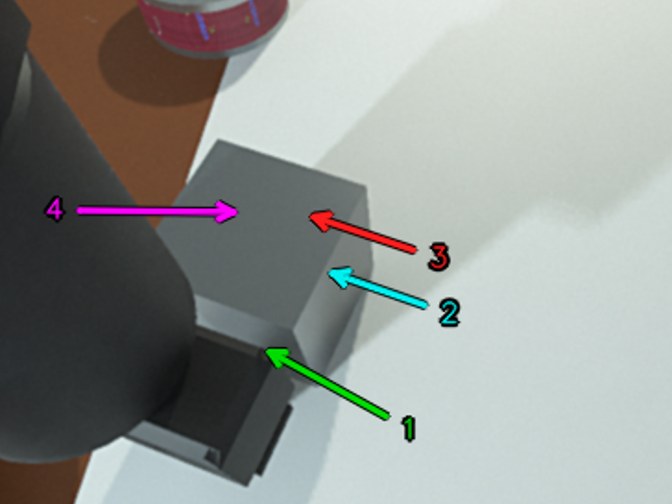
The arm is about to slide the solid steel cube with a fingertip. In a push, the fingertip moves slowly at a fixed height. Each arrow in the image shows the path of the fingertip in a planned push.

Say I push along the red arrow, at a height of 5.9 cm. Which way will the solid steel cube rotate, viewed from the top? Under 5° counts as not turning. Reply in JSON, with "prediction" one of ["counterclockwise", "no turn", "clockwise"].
{"prediction": "counterclockwise"}
